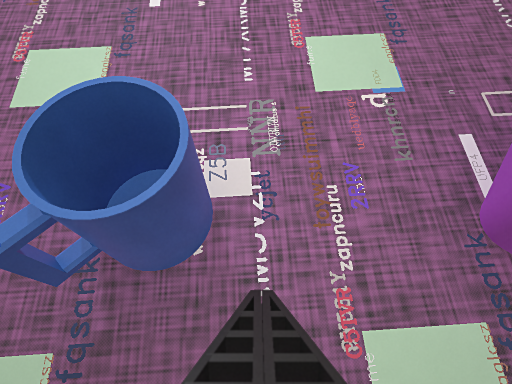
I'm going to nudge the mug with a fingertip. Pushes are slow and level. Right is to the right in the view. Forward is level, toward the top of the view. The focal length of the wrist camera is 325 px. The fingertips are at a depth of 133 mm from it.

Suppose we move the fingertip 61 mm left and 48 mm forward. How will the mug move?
It slides along with almost no turn.

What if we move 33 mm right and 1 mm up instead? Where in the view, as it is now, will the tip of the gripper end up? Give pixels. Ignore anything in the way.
[341, 300]

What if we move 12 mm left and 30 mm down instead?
[237, 309]

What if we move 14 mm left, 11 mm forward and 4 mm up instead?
[228, 271]

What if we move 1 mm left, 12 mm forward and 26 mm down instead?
[259, 282]

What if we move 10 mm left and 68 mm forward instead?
[240, 158]

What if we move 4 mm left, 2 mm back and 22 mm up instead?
[251, 298]

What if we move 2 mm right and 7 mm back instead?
[265, 318]
